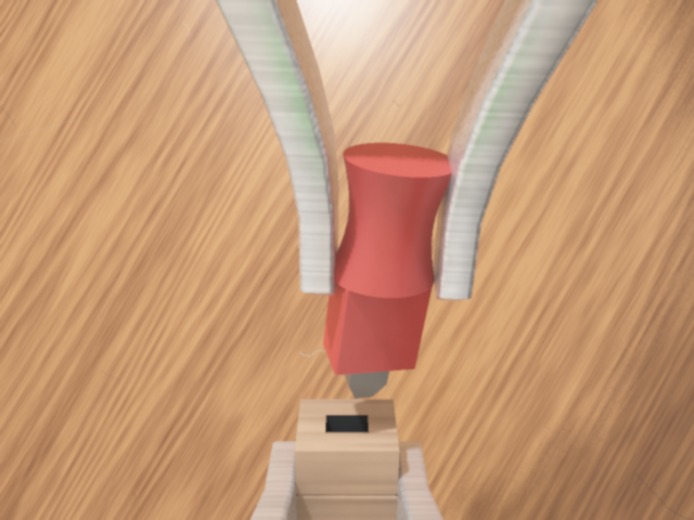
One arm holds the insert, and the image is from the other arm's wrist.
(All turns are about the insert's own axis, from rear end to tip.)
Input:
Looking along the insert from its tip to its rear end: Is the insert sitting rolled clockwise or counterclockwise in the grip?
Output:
clockwise
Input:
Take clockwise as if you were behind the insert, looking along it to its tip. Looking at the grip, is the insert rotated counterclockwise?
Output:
yes
